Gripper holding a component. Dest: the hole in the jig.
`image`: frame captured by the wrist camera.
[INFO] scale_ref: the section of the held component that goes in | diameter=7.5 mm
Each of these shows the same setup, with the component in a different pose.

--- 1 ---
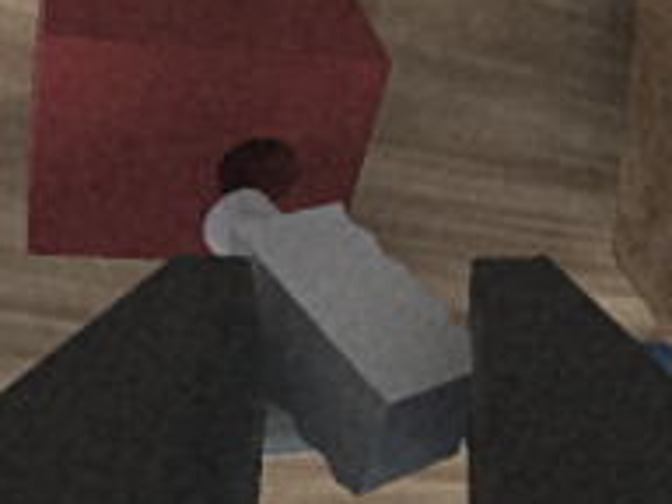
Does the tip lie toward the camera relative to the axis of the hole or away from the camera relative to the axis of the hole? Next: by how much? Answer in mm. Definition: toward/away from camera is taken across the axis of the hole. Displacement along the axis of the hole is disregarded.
Away, 1.9 mm

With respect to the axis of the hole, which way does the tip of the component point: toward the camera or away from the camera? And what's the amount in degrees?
Toward, 5°

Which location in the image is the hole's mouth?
(259,173)

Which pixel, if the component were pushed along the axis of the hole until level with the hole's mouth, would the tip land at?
(229,195)

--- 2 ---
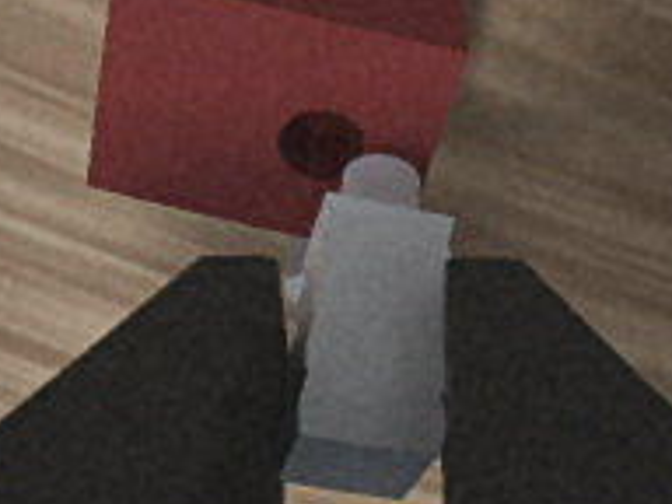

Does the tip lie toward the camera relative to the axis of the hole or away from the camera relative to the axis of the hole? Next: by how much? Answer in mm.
Away, 2.4 mm

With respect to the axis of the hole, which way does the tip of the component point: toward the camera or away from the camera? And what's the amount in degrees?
Toward, 14°

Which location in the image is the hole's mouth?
(321,146)

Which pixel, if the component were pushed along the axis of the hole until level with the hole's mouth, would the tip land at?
(381,170)

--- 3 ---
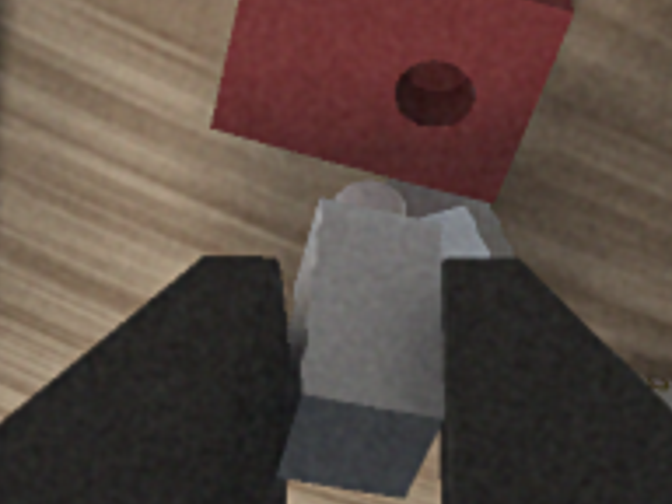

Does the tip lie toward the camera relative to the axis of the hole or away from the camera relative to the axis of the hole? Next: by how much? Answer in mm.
Away, 6.8 mm

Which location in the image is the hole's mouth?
(434,95)

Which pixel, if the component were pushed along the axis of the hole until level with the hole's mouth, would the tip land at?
(378,142)

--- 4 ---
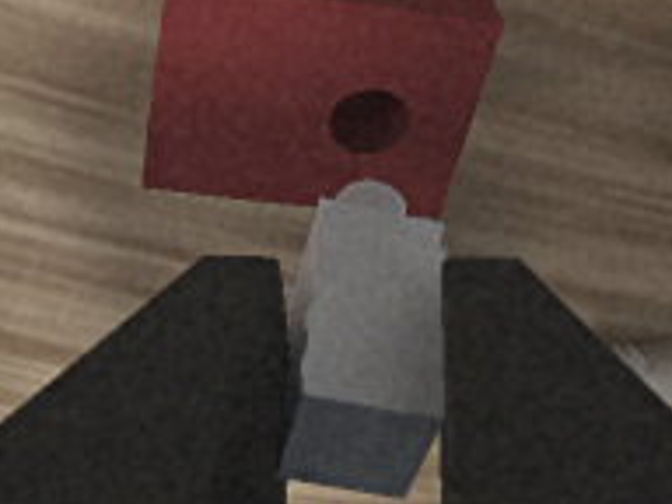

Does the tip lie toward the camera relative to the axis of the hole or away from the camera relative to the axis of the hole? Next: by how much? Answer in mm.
Away, 4.9 mm

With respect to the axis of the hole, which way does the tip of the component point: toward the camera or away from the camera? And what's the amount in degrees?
Away, 4°

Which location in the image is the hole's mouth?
(369,123)

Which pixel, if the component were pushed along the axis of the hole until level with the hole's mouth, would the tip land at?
(361,162)

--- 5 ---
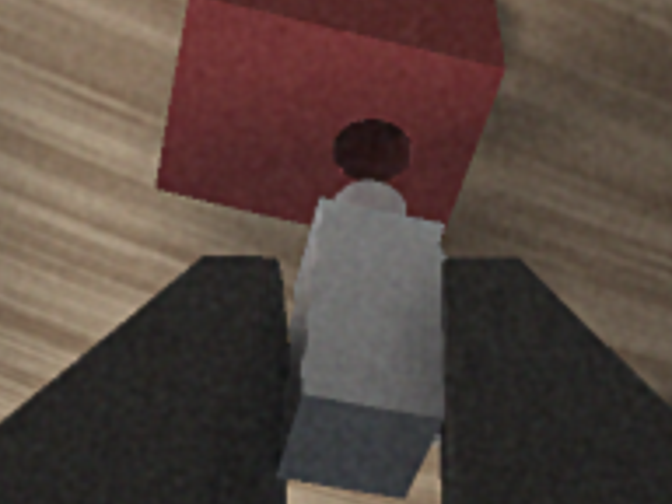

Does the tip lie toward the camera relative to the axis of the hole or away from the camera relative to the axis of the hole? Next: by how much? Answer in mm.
0.0 mm

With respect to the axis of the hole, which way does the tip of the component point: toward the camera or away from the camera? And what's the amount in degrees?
0°

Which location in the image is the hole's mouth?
(372,152)

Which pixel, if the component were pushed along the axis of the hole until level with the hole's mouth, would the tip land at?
(372,152)

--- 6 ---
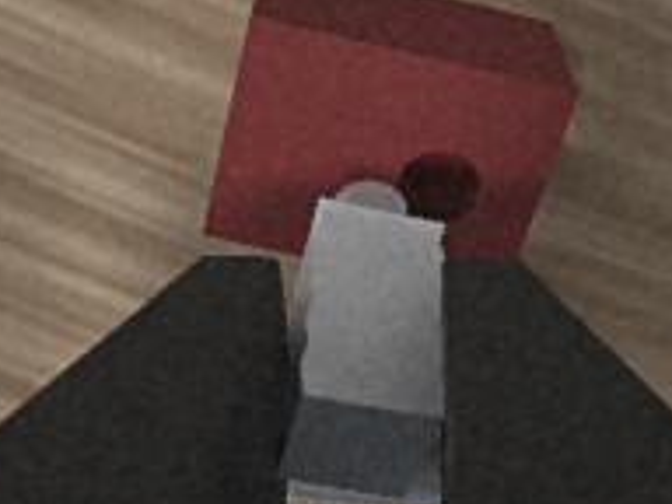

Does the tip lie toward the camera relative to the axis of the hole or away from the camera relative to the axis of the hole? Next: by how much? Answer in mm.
Away, 0.5 mm

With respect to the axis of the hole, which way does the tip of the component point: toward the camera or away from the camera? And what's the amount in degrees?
Toward, 7°

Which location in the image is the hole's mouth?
(438,188)

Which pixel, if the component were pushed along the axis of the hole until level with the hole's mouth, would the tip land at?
(369,195)

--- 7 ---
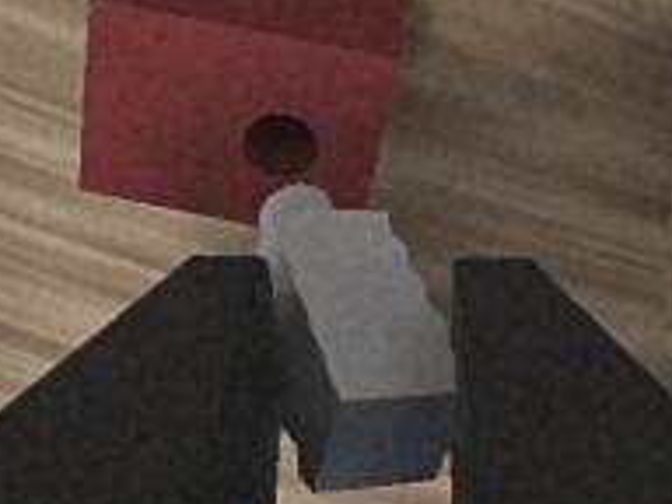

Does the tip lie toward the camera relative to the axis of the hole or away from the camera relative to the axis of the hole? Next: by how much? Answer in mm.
Toward, 0.8 mm

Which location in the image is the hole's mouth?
(280,146)

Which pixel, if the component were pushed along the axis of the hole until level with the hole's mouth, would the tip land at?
(305,145)

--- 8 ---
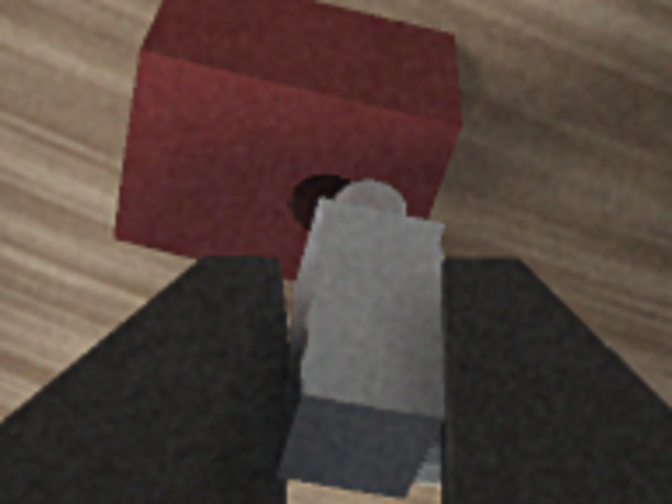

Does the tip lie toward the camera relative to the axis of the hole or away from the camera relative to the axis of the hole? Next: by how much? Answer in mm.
Toward, 4.5 mm

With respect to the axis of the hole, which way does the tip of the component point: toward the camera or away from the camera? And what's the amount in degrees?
0°

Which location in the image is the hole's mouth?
(328,206)

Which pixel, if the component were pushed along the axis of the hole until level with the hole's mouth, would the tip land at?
(371,177)
